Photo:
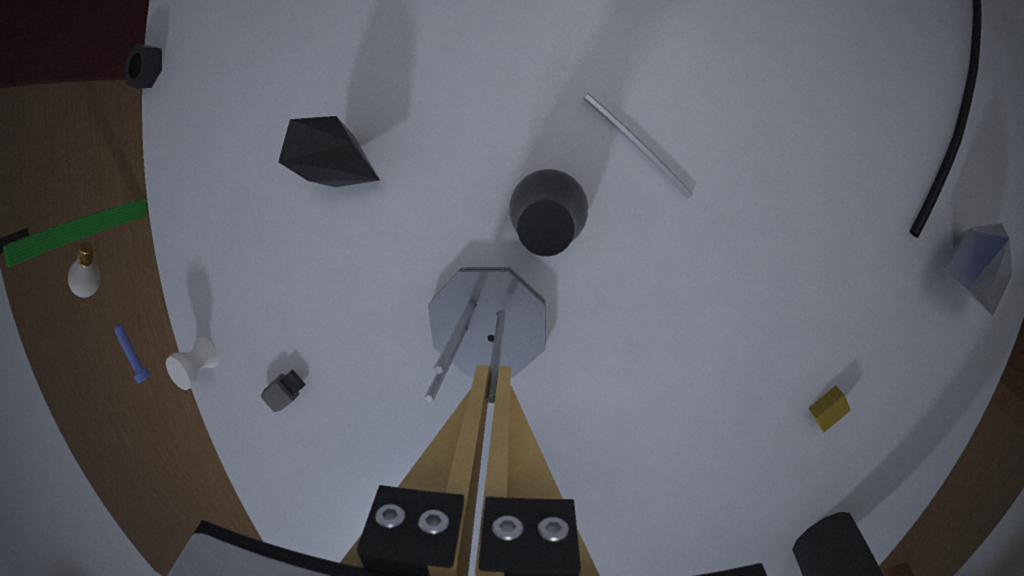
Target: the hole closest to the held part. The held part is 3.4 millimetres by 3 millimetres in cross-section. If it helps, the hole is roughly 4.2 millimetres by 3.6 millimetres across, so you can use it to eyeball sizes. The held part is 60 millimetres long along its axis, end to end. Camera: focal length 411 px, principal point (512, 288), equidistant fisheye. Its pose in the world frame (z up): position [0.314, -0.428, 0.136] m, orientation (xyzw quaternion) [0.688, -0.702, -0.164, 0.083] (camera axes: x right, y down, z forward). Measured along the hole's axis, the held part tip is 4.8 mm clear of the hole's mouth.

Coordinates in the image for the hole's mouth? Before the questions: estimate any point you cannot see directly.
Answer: (500, 314)
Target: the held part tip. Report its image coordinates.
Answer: (501, 312)
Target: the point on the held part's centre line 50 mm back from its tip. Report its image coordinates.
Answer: (493, 380)
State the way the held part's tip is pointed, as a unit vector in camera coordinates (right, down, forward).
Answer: [0.03, -0.38, 0.93]
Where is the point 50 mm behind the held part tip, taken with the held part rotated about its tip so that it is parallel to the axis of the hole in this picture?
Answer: (480, 376)
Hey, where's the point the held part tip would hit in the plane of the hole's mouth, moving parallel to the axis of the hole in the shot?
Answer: (503, 308)
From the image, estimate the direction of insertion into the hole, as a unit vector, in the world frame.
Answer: [0.00, 0.00, -1.00]
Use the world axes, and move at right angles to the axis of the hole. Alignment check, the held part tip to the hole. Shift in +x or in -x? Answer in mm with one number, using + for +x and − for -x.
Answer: -3
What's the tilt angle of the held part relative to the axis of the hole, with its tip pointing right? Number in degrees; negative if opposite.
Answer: -5
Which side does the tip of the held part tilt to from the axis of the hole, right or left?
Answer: left
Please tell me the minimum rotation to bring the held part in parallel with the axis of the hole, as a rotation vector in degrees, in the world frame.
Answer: [-4, 2, 0]
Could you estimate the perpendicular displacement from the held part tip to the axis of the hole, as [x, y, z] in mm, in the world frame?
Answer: [-2.9, 1.2, 0.0]
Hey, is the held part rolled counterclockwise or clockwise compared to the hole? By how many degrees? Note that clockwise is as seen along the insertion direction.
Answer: Hard to tell from this view: somewhere between 0° and 34° counterclockwise. A closer look or another angle would help.
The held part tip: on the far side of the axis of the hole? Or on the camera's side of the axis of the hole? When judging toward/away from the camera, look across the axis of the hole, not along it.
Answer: camera's side
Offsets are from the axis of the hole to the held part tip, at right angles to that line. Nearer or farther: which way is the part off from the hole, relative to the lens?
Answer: Nearer
